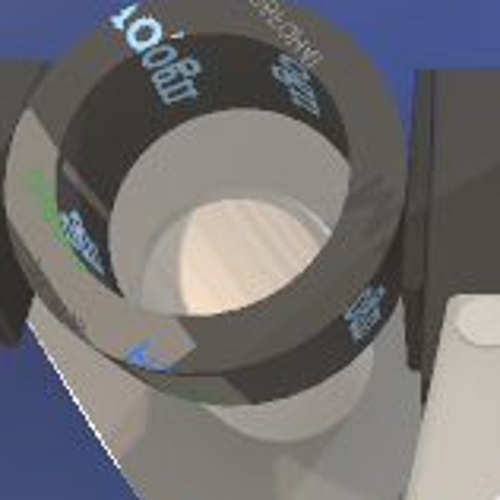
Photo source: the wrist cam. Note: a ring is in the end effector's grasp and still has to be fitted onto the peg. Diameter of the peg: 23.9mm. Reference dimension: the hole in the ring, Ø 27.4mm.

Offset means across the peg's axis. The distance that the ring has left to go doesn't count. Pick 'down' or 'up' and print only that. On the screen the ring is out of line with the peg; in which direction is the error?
up
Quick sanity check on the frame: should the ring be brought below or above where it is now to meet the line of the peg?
Below
